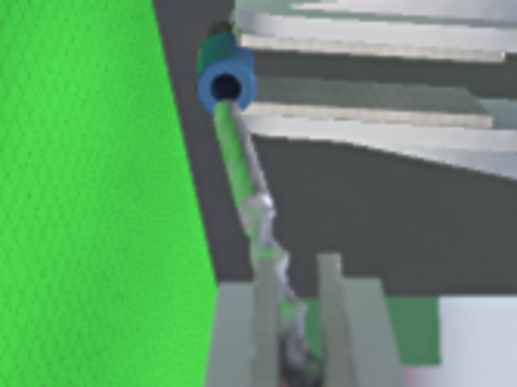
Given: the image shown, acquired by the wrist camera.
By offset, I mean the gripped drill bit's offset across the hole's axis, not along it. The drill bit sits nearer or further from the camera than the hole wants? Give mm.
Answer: Further, 1.0 mm.
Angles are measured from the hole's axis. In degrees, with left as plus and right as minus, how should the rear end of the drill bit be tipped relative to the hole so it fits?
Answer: +6°
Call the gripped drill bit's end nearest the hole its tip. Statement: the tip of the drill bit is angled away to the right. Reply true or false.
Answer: false
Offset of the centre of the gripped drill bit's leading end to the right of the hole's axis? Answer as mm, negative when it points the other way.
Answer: 0.1
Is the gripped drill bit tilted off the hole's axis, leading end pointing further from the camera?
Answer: No
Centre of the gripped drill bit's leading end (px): (226, 112)
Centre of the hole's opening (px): (225, 88)
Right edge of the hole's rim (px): (241, 88)
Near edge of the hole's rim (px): (225, 73)
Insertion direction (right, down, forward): [-0.01, -0.25, 0.97]
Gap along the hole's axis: 7.5 mm
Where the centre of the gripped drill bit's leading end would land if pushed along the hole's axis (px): (226, 95)
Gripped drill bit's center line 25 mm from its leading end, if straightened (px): (226, 180)
